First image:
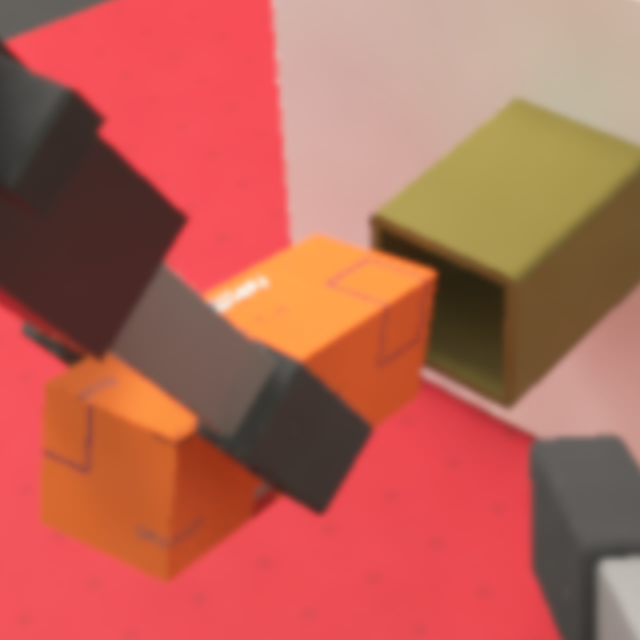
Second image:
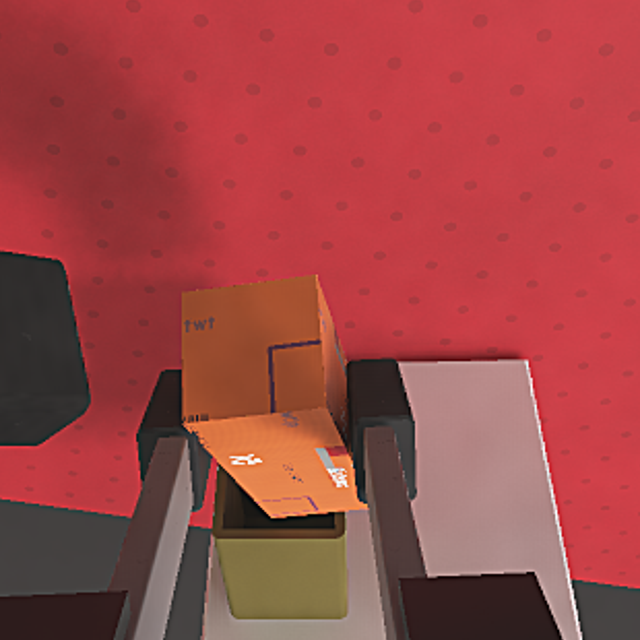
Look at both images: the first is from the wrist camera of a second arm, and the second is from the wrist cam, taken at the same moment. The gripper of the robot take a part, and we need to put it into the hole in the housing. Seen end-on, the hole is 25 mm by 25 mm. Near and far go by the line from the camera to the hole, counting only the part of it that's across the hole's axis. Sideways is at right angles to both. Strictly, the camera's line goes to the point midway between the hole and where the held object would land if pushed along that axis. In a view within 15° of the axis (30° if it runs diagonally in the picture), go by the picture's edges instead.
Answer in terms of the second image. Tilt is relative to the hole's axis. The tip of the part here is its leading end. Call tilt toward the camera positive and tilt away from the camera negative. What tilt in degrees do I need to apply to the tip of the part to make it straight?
+17°

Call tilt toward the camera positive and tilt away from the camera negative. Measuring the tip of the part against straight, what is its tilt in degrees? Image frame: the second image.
-17°

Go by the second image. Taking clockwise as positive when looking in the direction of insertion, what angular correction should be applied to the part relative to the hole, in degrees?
3°

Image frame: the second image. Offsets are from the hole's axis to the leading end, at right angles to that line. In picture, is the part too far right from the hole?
Yes

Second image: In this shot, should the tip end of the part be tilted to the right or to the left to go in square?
It should be tilted to the left.

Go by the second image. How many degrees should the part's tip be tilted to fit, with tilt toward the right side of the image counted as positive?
-8°

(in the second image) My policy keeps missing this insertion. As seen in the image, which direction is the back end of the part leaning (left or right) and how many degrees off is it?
Left, 8 degrees

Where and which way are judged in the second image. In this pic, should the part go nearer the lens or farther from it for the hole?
Farther

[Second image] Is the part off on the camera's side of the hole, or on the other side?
the camera's side

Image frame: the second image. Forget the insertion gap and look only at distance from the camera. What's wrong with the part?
Too close to the camera.
